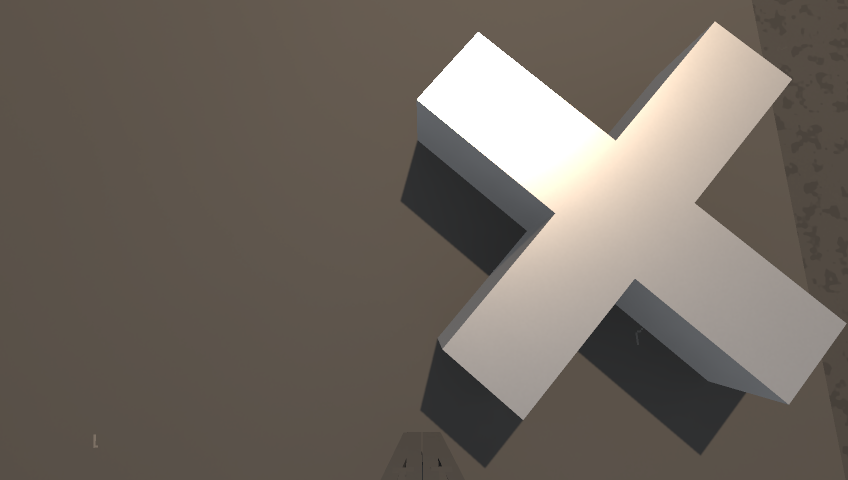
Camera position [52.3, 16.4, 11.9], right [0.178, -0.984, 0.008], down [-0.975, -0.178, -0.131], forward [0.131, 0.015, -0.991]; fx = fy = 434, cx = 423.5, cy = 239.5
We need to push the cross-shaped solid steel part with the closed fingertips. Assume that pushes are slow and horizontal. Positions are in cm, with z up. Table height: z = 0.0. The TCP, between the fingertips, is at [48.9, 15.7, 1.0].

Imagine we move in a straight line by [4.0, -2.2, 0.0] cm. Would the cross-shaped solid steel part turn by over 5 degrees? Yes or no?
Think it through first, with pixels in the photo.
The push goes from [422, 443] to [537, 295].
In the photo, it goes mostly up.
The center of mass is at [601, 218]. Projected to the push's height, it's at [596, 220].
The push's line passes through the center of mass.
Pushing up, through the center of mass, slides it with almost no turn.
Answer: No
